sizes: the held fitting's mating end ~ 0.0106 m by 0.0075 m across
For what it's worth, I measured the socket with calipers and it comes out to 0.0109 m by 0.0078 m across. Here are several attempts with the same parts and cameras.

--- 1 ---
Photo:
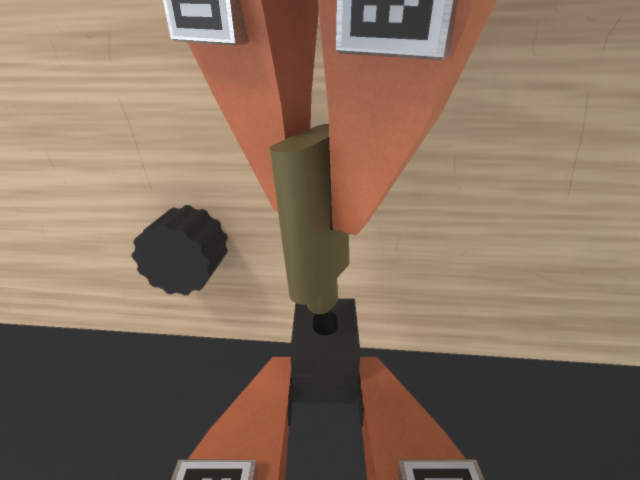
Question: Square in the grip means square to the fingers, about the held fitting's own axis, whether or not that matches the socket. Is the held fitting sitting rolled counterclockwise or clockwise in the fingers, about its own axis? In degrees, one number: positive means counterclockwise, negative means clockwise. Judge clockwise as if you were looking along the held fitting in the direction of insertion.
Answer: -1.8
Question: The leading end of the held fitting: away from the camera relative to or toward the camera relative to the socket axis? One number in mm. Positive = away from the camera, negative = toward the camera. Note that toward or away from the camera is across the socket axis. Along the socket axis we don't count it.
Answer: -1
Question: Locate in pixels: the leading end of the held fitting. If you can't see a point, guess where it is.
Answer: (323, 302)
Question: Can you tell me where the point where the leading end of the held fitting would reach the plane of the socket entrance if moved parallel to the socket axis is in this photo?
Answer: (322, 325)

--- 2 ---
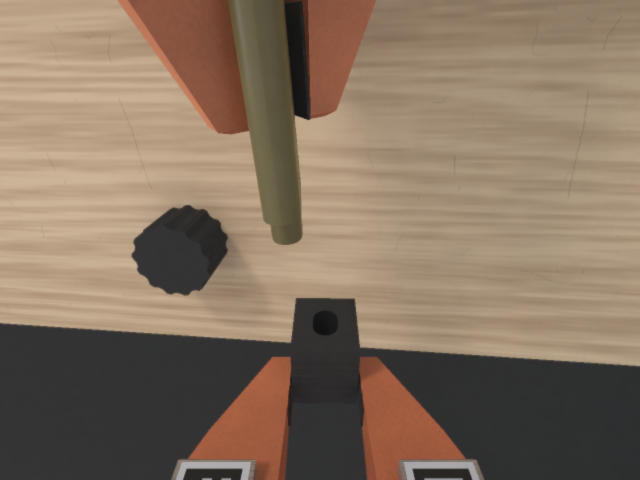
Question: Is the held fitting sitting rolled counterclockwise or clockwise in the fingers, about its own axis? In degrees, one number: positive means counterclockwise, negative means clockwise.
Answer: -27.7
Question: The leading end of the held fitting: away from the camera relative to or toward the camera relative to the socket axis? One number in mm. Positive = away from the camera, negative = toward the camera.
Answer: -5
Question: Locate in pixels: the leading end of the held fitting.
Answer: (287, 234)
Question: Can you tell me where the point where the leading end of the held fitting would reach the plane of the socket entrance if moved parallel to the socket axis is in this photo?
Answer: (293, 335)

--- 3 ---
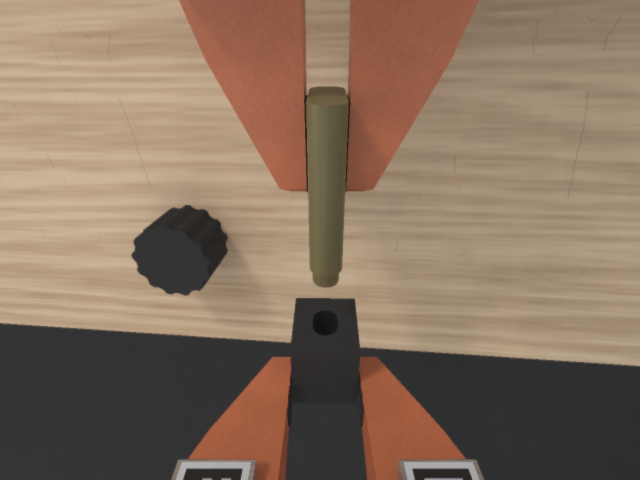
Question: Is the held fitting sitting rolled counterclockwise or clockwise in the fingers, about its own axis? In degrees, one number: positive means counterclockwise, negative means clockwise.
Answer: 0.0
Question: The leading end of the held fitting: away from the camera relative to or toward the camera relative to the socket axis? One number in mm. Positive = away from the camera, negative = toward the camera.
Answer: 0
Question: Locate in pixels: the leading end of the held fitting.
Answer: (325, 276)
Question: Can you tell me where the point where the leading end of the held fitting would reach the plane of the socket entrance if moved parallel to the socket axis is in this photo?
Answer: (325, 322)

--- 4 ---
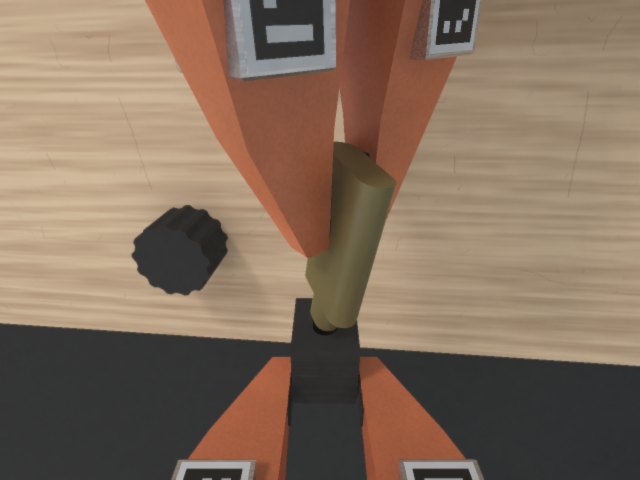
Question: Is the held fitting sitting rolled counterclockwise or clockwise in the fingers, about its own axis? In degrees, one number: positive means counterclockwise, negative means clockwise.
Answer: -17.4
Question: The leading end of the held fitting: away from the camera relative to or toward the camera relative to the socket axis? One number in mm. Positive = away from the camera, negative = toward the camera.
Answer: -4
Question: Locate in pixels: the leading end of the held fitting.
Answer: (324, 317)
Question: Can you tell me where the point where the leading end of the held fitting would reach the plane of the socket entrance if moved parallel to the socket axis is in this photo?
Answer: (324, 331)

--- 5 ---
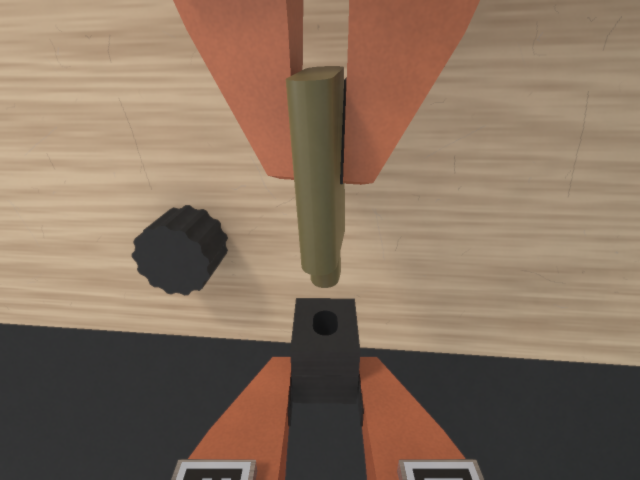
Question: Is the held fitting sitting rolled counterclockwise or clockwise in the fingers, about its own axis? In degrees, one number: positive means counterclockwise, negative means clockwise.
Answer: 0.0
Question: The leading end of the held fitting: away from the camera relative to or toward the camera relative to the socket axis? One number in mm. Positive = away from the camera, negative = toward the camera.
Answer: -6
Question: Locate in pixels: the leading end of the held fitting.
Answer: (326, 276)
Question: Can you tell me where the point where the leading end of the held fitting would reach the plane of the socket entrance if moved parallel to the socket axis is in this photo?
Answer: (325, 338)

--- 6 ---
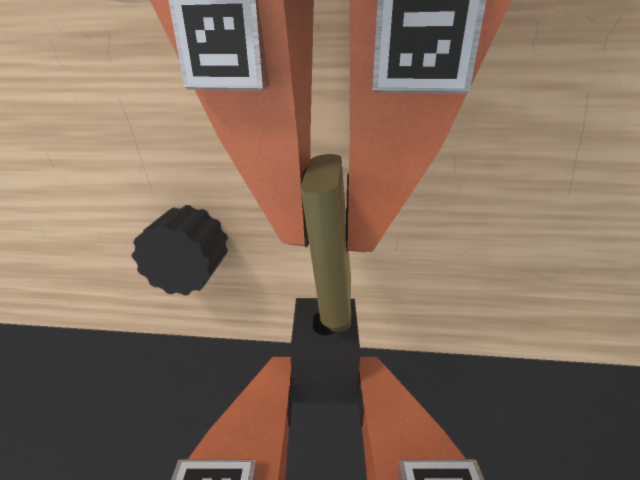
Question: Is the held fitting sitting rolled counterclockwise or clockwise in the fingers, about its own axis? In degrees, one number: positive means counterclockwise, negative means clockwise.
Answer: 6.7
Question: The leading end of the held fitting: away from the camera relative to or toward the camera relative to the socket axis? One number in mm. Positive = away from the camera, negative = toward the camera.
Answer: 0
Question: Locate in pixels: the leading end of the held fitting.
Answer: (339, 320)
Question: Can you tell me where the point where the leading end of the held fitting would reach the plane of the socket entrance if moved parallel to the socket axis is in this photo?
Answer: (339, 322)

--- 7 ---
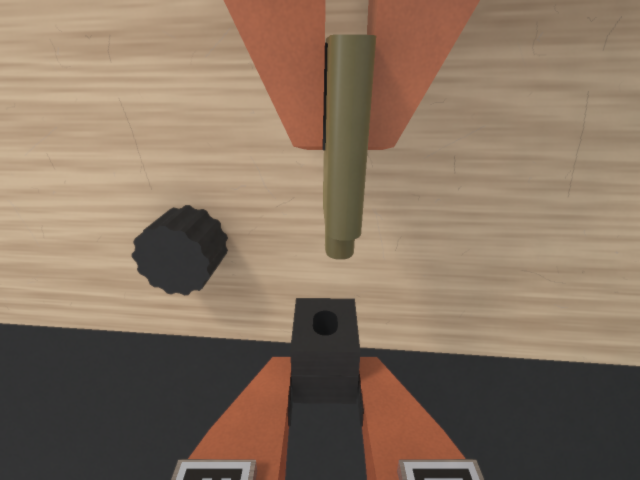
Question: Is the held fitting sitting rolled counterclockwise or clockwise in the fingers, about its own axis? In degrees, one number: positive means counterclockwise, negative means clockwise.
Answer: 0.0
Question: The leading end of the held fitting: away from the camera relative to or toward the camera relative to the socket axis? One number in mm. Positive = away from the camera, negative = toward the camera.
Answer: -3
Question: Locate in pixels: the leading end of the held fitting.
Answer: (339, 249)
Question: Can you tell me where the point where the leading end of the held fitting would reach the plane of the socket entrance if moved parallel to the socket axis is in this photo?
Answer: (336, 328)

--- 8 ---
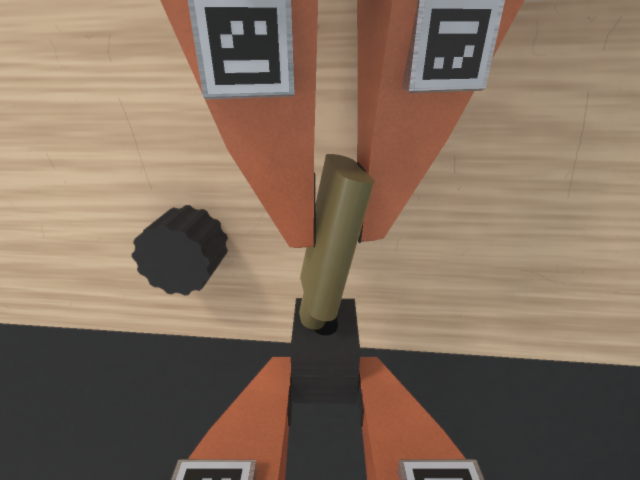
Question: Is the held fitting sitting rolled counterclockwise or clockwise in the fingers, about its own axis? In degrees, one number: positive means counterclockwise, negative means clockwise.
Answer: 0.3
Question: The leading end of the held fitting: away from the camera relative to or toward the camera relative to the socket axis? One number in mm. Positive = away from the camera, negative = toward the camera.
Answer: 1
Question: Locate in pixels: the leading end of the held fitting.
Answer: (311, 318)
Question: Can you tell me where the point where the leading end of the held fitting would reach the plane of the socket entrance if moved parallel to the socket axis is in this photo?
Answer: (311, 320)
